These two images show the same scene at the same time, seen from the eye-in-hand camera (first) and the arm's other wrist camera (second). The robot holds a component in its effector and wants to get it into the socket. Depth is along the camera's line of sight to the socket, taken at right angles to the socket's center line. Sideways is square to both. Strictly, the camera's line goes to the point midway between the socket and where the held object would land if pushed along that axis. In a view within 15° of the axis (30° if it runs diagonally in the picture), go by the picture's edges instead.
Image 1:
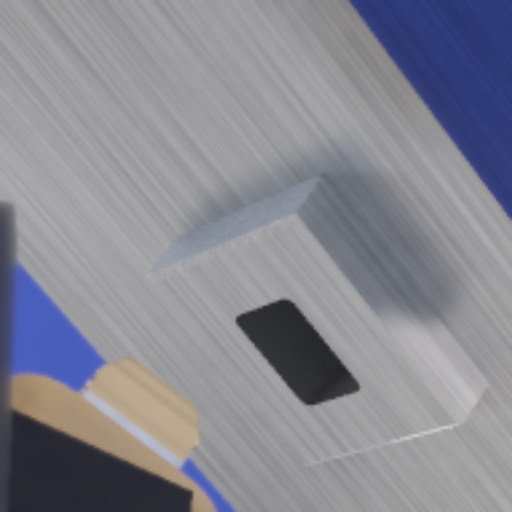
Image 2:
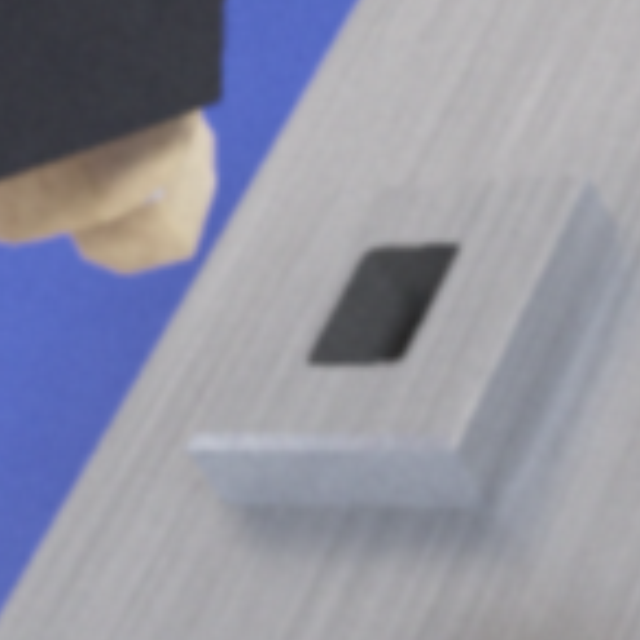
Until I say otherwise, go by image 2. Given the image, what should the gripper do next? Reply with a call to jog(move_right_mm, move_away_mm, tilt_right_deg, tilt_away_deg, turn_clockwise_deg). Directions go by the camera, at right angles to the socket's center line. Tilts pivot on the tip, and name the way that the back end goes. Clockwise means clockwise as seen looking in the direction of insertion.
jog(5.2, 2.7, -2, -2, 17)
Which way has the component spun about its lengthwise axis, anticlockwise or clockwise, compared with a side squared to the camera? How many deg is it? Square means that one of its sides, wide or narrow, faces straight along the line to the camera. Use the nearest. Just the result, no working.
Clockwise, 30°
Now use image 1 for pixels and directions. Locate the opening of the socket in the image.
[297, 353]
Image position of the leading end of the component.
[153, 393]
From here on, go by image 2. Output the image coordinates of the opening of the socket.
[383, 303]
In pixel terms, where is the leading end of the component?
[168, 229]
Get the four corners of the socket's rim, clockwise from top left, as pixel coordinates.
[366, 246], [464, 241], [401, 364], [301, 366]
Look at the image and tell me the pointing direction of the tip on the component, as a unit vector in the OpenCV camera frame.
[0.44, 0.77, 0.47]
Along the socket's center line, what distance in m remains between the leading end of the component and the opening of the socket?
0.0097 m
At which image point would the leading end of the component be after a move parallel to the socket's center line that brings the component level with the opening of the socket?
[290, 413]
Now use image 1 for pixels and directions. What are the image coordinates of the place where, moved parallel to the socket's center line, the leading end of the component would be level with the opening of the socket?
[251, 264]
